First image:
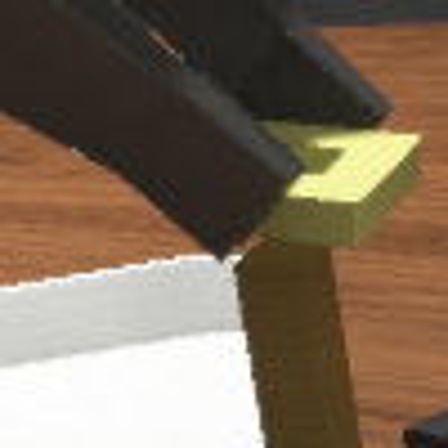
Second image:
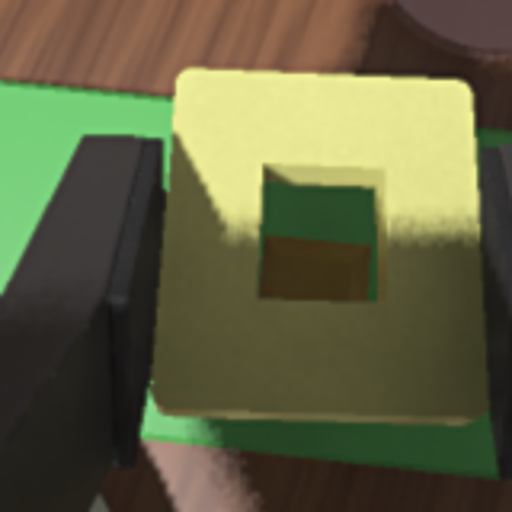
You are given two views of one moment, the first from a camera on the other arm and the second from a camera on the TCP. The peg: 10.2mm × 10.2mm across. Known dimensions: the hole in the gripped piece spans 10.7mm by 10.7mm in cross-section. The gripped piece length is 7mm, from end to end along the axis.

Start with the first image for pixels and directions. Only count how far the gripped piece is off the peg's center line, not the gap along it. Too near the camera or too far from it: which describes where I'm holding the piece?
Too near the camera.
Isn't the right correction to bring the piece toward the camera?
No
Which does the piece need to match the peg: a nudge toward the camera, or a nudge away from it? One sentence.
It needs a nudge away from the camera.
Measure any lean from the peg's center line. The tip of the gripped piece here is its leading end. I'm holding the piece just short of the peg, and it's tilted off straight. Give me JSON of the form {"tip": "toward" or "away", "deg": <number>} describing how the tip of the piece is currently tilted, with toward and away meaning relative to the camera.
{"tip": "away", "deg": 8}
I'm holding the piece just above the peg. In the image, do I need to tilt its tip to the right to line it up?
Yes
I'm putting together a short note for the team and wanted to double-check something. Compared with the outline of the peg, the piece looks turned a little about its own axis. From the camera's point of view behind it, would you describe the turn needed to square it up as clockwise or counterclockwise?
Clockwise
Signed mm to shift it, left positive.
3.7 mm
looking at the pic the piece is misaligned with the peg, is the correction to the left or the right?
to the left
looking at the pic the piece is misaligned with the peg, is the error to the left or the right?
to the right
